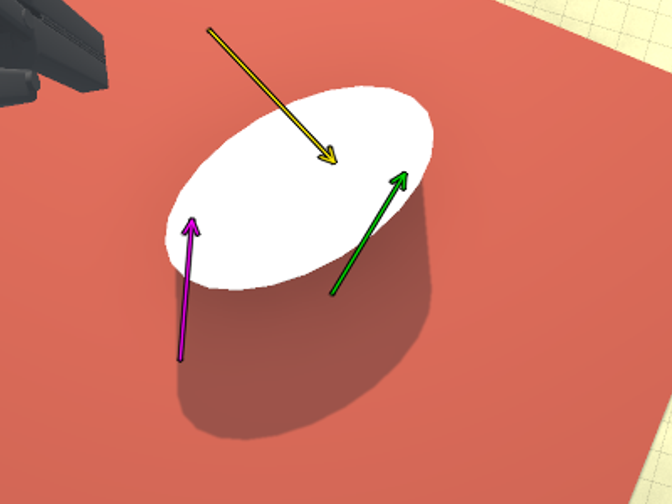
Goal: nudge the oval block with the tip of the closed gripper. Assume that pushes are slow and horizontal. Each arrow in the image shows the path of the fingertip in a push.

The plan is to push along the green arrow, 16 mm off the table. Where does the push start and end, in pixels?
From (332, 293) to (404, 173)

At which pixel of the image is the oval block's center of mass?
(298, 192)

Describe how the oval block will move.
It slides, and turns counterclockwise by about 20° (seen from above).
